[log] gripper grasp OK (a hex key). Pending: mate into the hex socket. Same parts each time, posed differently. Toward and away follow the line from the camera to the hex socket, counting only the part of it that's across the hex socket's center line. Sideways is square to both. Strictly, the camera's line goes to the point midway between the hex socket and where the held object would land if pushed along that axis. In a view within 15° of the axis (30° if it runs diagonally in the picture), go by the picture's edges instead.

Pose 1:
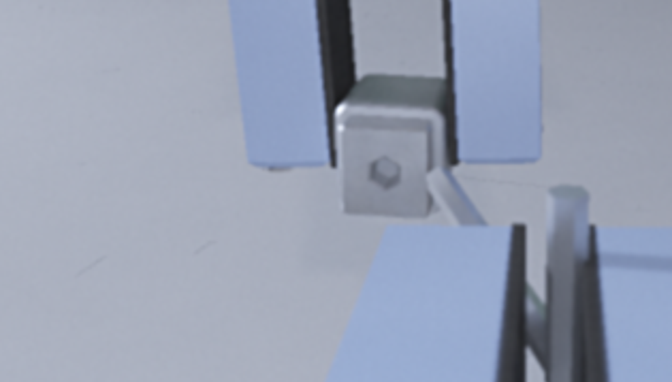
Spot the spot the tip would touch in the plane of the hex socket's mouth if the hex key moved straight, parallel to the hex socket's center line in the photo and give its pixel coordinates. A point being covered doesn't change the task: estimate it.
(440, 174)

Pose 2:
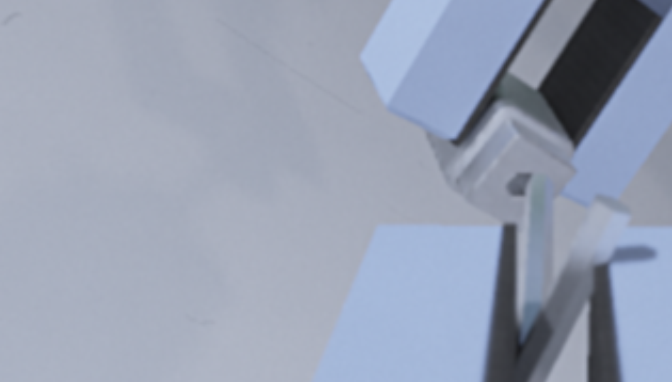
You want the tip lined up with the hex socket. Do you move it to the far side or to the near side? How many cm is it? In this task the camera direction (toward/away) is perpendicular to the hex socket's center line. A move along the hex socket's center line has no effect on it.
far side, 0.5 cm
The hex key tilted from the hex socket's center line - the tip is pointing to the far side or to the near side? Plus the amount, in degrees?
far side, 19°
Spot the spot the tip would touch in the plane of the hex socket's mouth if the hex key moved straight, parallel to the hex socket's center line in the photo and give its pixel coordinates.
(524, 155)
